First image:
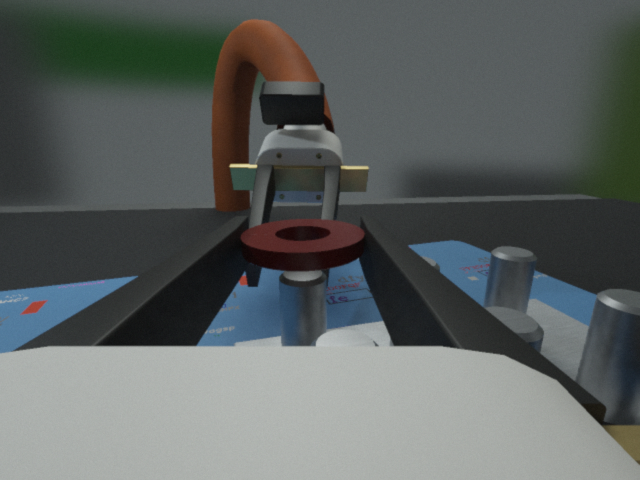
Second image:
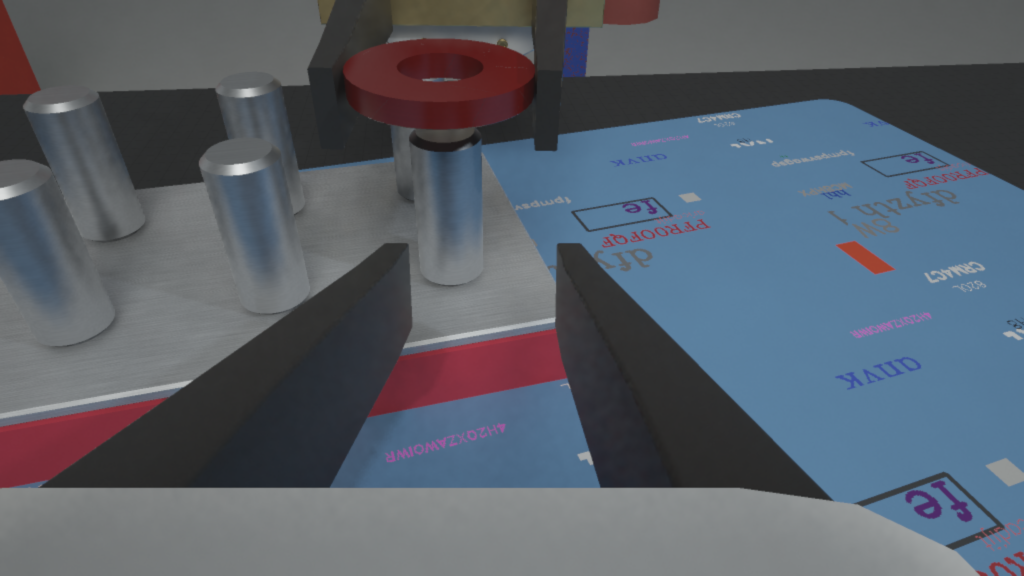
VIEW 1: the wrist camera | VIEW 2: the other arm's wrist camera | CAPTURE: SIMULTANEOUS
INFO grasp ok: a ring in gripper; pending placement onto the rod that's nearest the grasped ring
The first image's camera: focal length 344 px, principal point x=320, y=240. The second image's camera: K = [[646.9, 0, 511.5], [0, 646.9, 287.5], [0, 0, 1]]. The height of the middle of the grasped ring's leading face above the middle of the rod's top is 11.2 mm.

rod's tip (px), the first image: x=302, y=273
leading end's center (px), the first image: x=303, y=249
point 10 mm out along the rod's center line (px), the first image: x=302, y=251
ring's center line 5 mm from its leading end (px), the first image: x=303, y=238
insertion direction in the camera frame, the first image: [0.00, 0.96, 0.29]
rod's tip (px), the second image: x=445, y=130
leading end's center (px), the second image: x=441, y=92
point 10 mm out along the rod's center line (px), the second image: x=443, y=96
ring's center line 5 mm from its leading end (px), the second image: x=440, y=75
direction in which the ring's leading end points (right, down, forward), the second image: [-0.03, 0.80, 0.60]
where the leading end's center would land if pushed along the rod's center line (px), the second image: x=443, y=130
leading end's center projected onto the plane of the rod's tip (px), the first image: x=303, y=273
